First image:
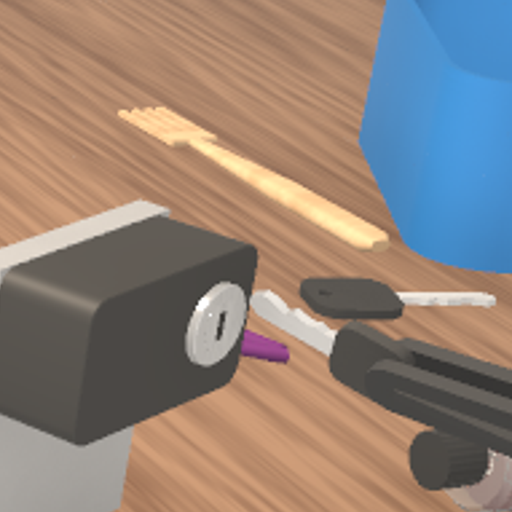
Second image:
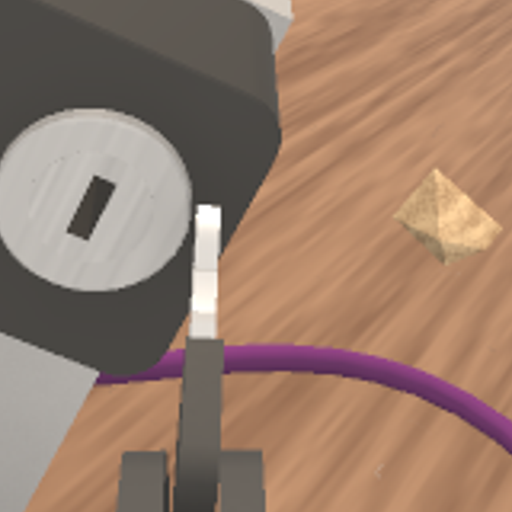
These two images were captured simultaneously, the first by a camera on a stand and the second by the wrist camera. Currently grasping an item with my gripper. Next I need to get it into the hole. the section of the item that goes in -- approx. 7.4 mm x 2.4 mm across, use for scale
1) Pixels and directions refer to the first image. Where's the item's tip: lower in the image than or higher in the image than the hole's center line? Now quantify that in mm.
Higher, 9.3 mm
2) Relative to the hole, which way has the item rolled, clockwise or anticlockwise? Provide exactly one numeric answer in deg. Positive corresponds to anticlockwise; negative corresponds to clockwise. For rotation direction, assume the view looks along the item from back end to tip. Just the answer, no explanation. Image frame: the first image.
22
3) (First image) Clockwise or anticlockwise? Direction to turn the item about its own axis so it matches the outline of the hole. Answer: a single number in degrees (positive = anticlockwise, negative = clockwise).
-22
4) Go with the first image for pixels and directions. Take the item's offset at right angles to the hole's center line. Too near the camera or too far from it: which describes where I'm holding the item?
Too far from it.
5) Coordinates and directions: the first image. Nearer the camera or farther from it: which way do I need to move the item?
Nearer the camera.
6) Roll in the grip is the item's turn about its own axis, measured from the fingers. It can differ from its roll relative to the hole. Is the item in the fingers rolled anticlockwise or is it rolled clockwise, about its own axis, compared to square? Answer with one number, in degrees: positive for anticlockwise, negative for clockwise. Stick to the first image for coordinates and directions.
-5
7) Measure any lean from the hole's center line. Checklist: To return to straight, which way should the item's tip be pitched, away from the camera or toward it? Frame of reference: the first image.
The tip should be pitched 10° away from the camera.
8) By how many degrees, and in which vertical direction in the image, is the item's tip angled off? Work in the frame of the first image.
11° up
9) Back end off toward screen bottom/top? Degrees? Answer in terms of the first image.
Toward screen bottom, 11°
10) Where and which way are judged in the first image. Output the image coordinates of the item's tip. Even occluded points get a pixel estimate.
[252, 296]
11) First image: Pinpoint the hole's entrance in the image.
[220, 326]
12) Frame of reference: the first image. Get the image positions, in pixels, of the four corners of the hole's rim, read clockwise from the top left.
[220, 313], [226, 310], [221, 339], [215, 341]
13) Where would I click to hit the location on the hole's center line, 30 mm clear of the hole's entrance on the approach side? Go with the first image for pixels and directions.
[330, 364]
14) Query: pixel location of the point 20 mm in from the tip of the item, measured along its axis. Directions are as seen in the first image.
[323, 336]
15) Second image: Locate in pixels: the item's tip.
[208, 212]
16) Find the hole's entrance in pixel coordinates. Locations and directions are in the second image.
[91, 208]
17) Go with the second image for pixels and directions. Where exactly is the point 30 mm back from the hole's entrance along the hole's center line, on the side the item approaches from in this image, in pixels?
[67, 371]
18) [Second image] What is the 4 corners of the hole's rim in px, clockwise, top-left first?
[94, 174], [117, 184], [88, 241], [65, 231]
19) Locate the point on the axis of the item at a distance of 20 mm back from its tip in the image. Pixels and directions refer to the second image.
[200, 355]
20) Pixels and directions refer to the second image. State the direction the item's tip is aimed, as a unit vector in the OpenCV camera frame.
[0.04, -0.66, 0.75]
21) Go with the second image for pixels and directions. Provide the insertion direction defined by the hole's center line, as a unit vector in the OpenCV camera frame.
[0.01, -0.45, 0.89]
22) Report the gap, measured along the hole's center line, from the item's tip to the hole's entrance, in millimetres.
0.4 mm
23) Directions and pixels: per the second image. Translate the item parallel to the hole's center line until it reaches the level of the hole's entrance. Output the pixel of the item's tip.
[208, 210]
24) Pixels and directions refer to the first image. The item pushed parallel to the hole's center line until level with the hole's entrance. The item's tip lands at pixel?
[251, 296]
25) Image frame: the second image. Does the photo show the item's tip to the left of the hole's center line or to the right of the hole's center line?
Right
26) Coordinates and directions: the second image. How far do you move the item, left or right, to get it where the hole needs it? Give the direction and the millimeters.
12.4 mm left
